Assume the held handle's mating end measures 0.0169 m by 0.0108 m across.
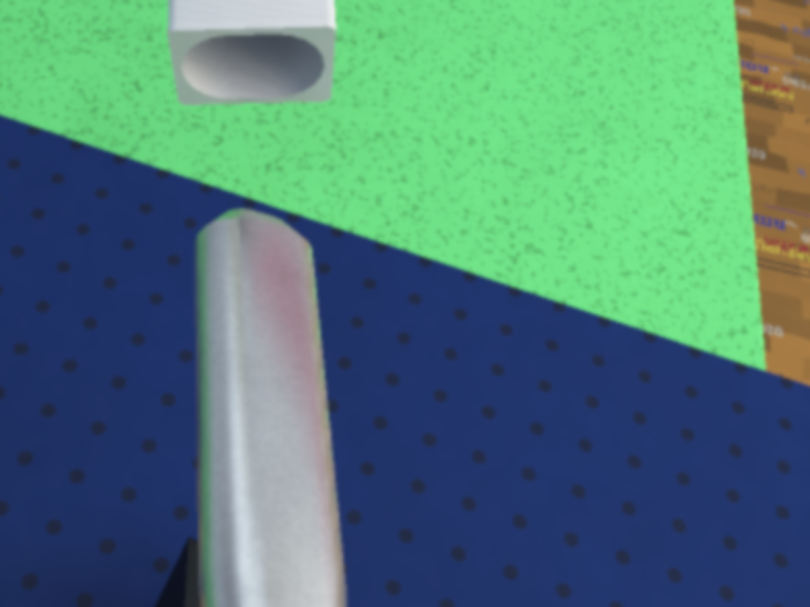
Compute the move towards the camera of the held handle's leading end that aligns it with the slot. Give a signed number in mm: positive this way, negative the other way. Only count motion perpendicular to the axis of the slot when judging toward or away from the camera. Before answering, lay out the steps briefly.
Leading end at (252, 227), slot at (253, 67)
Gap along the axis ≈ 19.7 mm
Pushed straight in, it lands at (250, 113)
Its miss has a component of 45.8 px farther from the camera
Scale that way ≈ 4.27 px/mm
Offset = 45.8 / 4.27 = 10.7 mm
Answer: 10.7

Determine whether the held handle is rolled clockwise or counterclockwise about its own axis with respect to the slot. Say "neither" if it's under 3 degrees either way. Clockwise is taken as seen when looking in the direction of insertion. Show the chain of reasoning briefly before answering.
Across its leading end, its midline runs from (220, 218) to (284, 236)
Matched to the slot, that would run from (217, 229) to (288, 225)
So it's rolled about 28° clockwise
Answer: Clockwise

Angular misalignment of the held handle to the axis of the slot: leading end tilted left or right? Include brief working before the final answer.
Leading end at (252, 227)
30 mm back along its center line: (263, 412)
If it were straight, that would be at (255, 430)
The difference has a component of 7.7 px right
At about 7.92 px/mm, that's 7.7 / 7.92 = 1.0 mm
Its tail end leans asin(1.0 / 30) = 2° that way, so its leading end points left
Answer: Left

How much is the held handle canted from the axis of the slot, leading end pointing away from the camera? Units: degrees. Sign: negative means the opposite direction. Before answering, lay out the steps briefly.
If it were straight, the held handle would be seen about 60° from end-on
It's seen about 50° from end-on
Its tail end leans 60 - 50 = 10° closer to the camera, so its leading end points farther from the camera
Answer: 10

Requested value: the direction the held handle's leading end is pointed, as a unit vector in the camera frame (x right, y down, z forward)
[-0.05, -0.81, 0.59]

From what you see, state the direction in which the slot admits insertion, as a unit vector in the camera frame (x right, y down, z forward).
[-0.02, -0.90, 0.43]
